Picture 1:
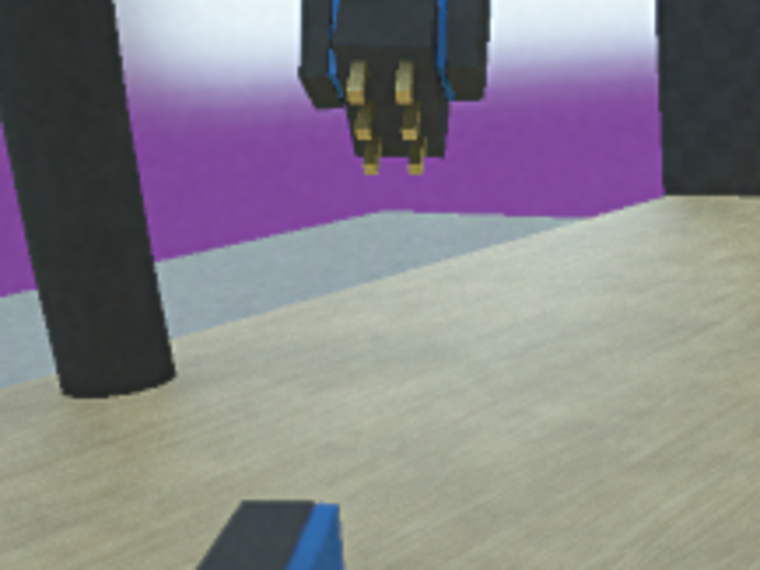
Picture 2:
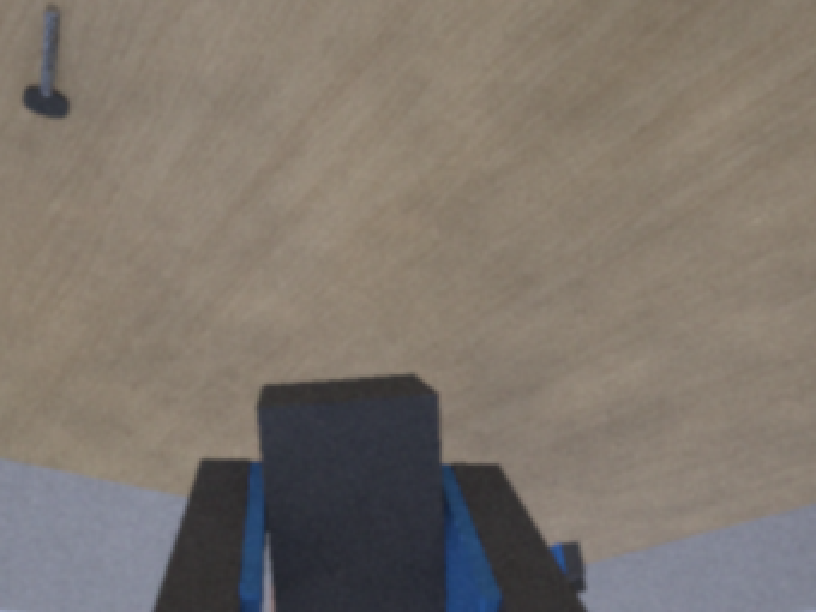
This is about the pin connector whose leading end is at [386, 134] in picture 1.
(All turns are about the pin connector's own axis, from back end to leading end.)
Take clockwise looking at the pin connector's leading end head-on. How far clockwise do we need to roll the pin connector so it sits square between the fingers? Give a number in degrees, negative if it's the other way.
-6
